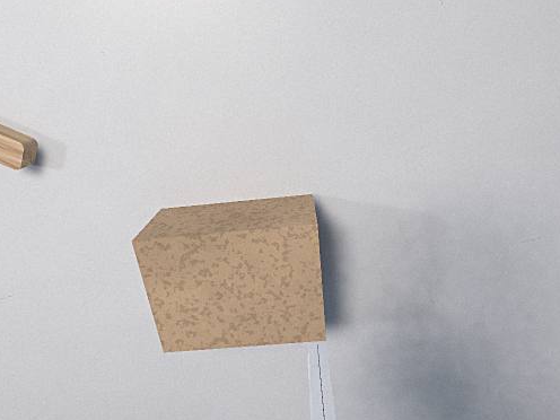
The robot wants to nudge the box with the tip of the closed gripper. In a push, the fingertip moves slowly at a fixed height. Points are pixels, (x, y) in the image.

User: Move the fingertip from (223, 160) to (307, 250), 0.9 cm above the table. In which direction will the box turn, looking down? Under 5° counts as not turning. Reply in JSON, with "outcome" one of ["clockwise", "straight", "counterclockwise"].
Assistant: {"outcome": "clockwise"}
